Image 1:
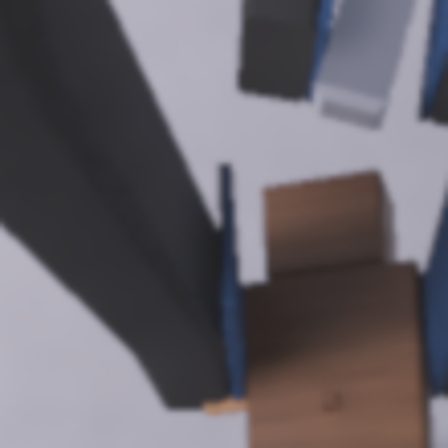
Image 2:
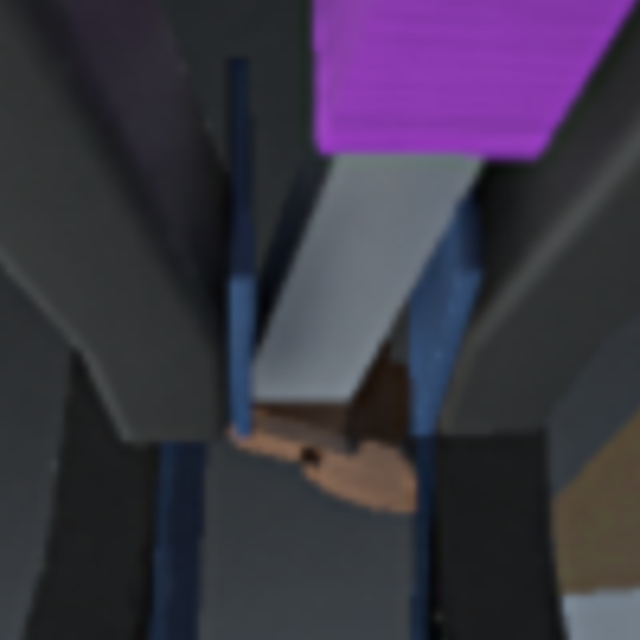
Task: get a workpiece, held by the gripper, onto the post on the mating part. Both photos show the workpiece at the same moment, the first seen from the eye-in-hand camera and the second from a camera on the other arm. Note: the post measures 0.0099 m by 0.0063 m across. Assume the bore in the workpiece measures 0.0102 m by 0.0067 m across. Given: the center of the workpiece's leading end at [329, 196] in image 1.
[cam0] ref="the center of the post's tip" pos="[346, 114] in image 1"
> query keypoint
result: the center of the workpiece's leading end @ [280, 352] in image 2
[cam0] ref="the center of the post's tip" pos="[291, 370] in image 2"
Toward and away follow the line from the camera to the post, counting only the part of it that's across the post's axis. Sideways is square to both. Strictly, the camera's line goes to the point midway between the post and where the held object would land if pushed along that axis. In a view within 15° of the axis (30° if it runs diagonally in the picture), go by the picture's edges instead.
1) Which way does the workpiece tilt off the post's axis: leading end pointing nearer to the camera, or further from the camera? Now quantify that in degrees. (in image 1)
5 deg nearer
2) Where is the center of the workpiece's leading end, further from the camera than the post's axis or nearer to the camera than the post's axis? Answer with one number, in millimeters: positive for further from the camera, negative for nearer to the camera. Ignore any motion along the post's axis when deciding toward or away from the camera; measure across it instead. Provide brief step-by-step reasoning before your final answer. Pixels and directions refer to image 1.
Image 1: leading end at [329, 196], post at [346, 114]
Image 2: leading end at [280, 352], post at [291, 370]
Let g be the gap along the axis, d the offset away from image 1's camera, and s the offset to the right in image 1
s ≈ 0.7 mm
In image 1 it looks 10.5 mm out along the axis: 0.82 g + 0.57 d = 10.5
In image 2 it looks -1.0 mm out along the axis: 0.35 g - 0.83 d - 0.43 s = -1.0
Solving: g = 9.4 mm, d = 4.8 mm
Answer: +4.8
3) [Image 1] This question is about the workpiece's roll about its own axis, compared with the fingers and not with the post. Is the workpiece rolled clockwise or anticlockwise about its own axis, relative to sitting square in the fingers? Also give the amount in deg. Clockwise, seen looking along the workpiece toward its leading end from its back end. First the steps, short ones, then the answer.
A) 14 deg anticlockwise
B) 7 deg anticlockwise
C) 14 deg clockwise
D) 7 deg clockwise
Across its leading end, its midline runs from [271, 205] to [387, 187]
Square in the fingers, that would run from [269, 199] to [388, 193]
So it's rolled about 14° anticlockwise
Answer: A
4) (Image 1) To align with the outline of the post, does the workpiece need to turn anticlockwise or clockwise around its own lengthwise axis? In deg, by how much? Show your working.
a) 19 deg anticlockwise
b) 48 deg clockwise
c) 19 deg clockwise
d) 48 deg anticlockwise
Across its leading end, its midline runs from [271, 205] to [387, 187]
Matched to the post, that would run from [269, 197] to [388, 195]
So it's rolled about 19° anticlockwise
Answer: c
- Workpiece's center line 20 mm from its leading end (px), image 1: [335, 338]
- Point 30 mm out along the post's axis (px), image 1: [290, 312]
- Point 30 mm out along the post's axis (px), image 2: [249, 462]
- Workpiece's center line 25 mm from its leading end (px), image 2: [317, 404]
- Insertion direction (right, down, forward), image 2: [0.10, -0.17, -0.98]
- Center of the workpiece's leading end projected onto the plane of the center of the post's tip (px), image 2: [295, 318]
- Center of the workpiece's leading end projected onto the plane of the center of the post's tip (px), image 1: [345, 137]
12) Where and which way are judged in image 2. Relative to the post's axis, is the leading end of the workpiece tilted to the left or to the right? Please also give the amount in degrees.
13 deg left
